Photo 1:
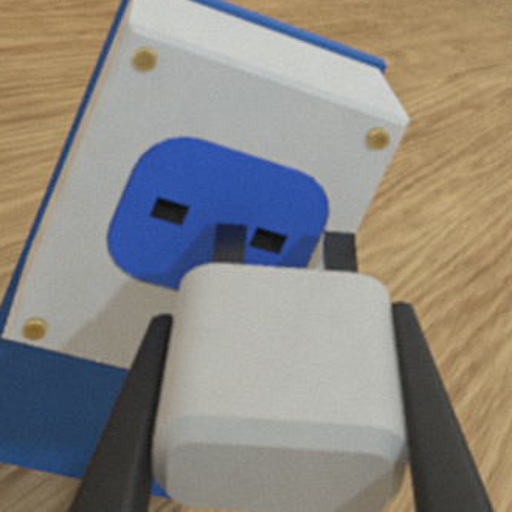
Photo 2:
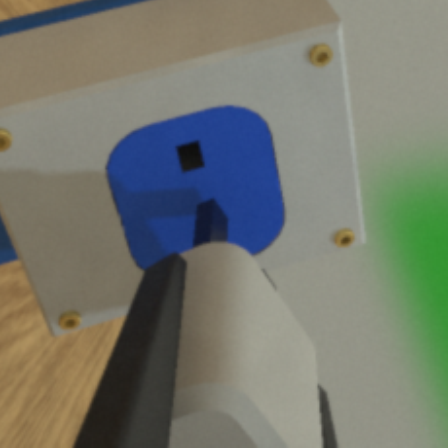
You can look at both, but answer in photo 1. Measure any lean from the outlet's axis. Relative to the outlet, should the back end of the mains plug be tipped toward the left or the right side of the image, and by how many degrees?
Toward the right side, 9 degrees
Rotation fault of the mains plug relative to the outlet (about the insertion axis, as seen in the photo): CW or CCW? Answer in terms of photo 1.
CCW
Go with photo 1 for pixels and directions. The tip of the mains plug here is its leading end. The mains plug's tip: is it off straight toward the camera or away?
Toward, by 10°.
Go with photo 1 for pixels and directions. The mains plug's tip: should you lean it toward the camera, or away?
away
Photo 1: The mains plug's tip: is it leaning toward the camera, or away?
toward
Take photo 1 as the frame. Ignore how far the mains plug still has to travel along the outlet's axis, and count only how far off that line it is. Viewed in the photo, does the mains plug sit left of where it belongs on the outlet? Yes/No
No
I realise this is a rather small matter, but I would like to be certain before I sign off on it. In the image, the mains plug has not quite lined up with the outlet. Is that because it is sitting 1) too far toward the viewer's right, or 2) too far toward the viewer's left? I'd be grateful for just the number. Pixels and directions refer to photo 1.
1
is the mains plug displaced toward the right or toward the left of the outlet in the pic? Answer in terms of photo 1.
toward the right
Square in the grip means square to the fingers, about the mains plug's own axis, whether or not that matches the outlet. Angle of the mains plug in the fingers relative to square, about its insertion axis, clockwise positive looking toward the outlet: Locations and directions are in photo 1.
+10°
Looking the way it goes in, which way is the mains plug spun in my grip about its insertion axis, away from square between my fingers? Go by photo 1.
Clockwise
